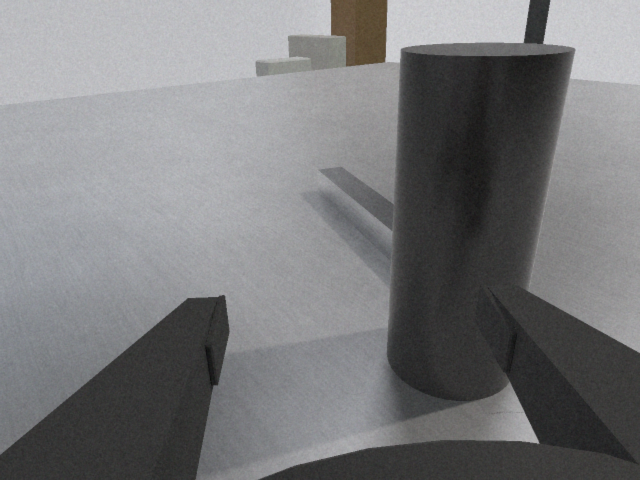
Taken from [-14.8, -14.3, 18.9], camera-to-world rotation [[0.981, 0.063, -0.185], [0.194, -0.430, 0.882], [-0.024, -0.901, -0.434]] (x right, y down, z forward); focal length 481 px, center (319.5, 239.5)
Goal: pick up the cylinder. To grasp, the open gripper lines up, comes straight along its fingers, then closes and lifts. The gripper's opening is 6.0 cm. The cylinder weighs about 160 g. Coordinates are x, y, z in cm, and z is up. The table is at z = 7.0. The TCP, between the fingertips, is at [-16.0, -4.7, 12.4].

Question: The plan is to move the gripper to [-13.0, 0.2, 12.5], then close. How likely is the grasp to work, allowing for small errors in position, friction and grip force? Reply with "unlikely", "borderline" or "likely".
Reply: likely

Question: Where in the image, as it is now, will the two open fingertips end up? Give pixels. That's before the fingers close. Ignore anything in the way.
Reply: [372, 233] and [560, 226]

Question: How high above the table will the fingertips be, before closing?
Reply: 5.5 cm

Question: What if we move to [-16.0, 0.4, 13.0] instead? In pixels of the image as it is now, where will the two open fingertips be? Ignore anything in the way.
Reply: [281, 210] and [464, 204]

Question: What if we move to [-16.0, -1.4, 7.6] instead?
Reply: [277, 376] and [451, 368]
